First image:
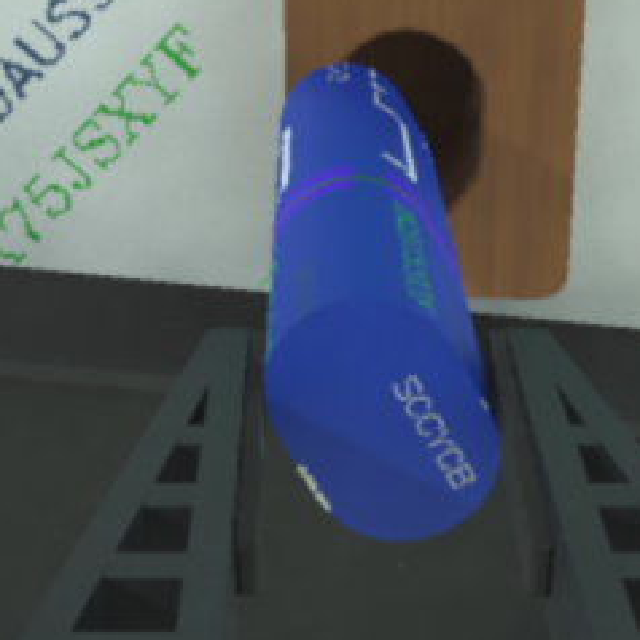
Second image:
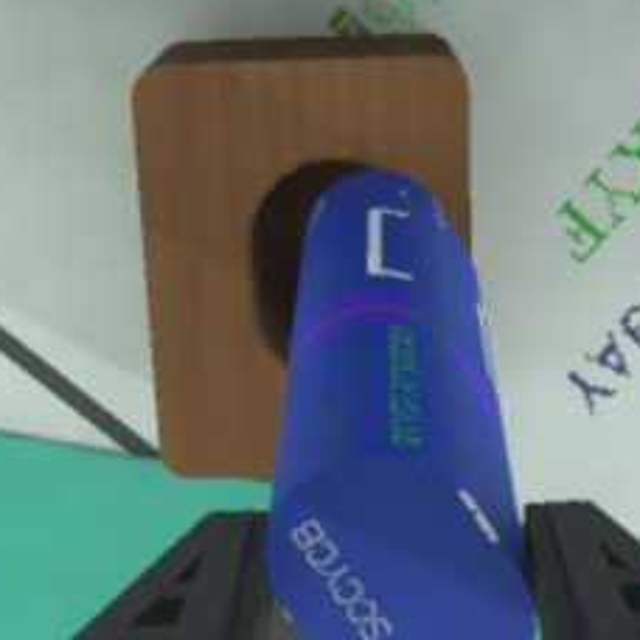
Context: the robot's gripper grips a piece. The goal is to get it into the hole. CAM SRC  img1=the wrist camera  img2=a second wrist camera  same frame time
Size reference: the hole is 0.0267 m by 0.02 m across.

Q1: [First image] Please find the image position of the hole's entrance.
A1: (405, 129)
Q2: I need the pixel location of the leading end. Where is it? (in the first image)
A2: (356, 146)
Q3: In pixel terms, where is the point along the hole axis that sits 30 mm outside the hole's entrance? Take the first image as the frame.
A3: (415, 217)
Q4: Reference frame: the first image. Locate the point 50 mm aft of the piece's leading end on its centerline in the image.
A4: (369, 280)
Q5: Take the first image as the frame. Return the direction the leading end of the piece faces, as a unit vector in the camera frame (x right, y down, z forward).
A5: [0.00, -0.30, 0.95]
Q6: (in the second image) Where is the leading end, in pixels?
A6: (392, 264)
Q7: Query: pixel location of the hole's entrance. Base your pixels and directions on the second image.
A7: (336, 273)
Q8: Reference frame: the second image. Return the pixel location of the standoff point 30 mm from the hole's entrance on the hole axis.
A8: (333, 337)
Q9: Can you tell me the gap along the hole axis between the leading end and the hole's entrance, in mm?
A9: 2.8 mm
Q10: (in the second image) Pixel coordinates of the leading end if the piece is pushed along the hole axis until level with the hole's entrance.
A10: (391, 259)
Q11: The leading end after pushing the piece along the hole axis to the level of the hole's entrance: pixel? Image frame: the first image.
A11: (356, 139)
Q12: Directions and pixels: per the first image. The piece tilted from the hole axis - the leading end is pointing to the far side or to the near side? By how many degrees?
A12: Far side, 4°
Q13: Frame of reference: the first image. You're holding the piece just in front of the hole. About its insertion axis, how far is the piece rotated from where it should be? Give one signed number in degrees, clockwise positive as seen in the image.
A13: -30°
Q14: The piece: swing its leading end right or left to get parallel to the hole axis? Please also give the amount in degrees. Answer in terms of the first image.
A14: Right, 1°
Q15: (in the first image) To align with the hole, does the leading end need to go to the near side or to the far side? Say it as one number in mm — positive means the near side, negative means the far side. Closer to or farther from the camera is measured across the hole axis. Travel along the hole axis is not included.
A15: 0.9
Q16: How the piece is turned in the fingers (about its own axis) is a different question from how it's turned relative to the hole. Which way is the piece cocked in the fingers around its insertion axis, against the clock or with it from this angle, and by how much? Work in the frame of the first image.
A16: Against the clock, 30°
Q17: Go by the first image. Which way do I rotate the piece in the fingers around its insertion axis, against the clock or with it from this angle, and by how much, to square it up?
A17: With the clock, 30°
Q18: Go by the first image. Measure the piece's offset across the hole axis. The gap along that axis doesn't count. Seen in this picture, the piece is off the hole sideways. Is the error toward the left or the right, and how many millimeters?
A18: Toward the left, 6.7 mm
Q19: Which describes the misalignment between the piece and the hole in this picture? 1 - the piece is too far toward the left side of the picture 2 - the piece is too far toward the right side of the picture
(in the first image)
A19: 1
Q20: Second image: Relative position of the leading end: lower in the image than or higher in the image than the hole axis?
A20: Higher
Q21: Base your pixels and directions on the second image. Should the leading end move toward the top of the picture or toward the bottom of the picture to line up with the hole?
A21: Down
